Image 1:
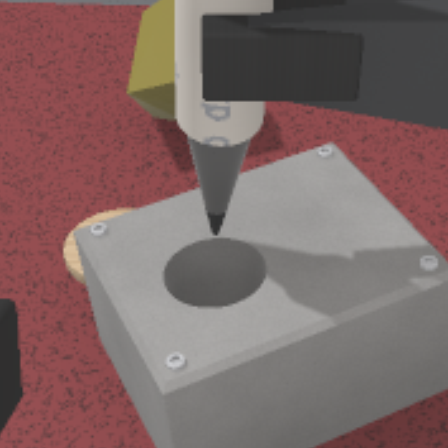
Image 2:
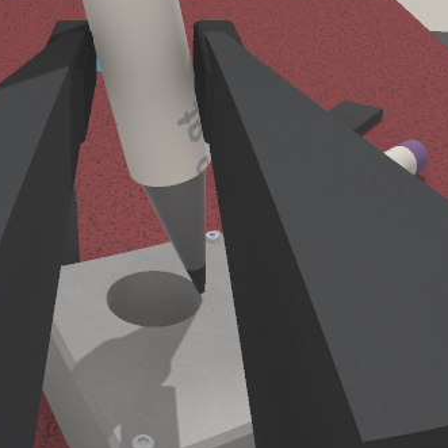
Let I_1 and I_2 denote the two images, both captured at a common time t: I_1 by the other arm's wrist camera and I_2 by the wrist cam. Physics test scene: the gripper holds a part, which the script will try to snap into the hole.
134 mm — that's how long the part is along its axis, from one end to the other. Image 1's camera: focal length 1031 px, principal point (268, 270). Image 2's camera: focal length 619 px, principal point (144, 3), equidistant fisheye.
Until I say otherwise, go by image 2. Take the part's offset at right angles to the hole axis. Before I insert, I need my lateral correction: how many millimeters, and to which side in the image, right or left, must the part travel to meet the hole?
12 mm, left
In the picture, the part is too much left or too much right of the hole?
Too much right
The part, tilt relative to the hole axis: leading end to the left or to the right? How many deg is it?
12° right
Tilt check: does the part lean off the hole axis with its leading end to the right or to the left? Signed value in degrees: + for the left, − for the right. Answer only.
-12
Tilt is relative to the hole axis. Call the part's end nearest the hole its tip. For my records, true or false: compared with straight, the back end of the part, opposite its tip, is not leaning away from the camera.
True
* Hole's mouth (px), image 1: (215, 271)
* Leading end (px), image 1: (215, 231)
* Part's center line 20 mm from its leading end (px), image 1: (217, 179)
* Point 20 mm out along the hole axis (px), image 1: (206, 206)
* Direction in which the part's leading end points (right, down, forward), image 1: [-0.06, 0.58, 0.81]
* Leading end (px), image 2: (201, 291)
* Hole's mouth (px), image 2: (153, 297)
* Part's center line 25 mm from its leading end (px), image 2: (183, 219)
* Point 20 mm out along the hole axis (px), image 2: (154, 234)
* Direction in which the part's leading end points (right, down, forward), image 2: [0.22, 0.93, 0.29]
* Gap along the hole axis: 2 mm
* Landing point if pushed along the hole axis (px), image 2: (201, 297)
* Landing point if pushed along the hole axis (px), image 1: (216, 238)
